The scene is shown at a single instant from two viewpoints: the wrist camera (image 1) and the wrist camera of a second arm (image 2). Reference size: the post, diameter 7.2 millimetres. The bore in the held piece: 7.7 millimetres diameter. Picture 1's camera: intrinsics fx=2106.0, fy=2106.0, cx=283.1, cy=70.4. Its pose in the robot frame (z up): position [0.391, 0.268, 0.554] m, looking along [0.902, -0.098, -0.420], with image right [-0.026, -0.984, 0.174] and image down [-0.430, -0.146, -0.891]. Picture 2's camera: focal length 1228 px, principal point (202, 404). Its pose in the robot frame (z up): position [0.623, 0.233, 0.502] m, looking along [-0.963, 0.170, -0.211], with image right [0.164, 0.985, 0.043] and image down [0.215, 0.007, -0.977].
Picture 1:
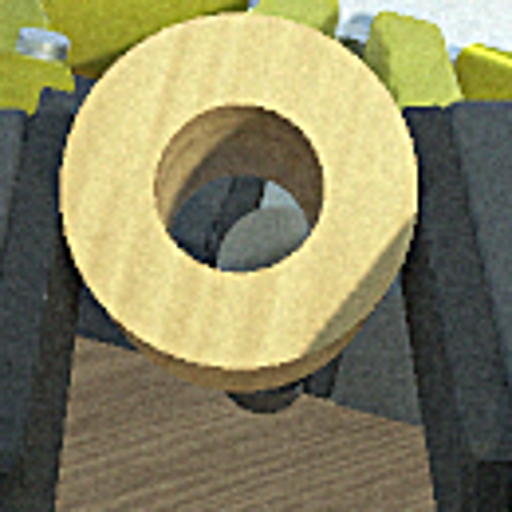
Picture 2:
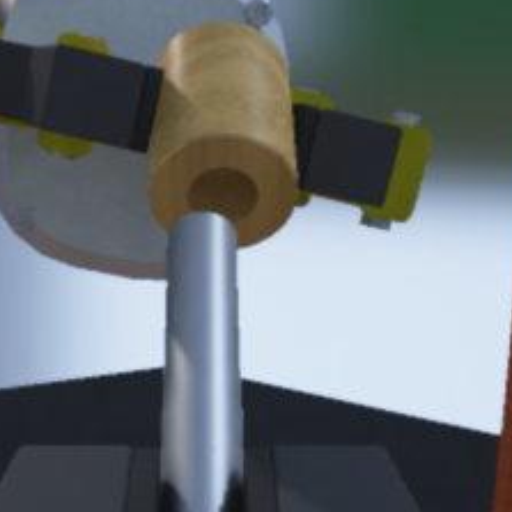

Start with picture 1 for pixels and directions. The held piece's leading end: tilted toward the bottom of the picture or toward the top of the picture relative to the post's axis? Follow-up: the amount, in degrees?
0°
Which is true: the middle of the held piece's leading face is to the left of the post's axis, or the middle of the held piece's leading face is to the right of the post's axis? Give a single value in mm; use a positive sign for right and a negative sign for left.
-2
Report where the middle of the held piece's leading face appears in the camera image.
(240, 243)
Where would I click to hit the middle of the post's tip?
(278, 267)
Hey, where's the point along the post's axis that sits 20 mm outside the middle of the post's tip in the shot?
(285, 223)
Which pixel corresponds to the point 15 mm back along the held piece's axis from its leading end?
(239, 206)
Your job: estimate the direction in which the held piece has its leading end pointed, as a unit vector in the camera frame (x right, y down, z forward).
[-0.02, 0.20, 0.98]
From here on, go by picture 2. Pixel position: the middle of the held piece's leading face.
(223, 196)
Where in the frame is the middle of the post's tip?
(202, 239)
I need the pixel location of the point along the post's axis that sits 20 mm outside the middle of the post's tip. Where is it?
(202, 123)
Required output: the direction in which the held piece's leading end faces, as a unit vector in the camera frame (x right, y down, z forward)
[0.00, 0.75, -0.66]
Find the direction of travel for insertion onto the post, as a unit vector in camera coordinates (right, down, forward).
[0.00, 0.75, -0.66]
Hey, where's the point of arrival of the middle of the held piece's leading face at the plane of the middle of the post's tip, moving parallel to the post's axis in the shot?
(223, 239)
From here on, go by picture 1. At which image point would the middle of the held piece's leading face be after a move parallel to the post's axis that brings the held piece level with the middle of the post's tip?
(240, 258)
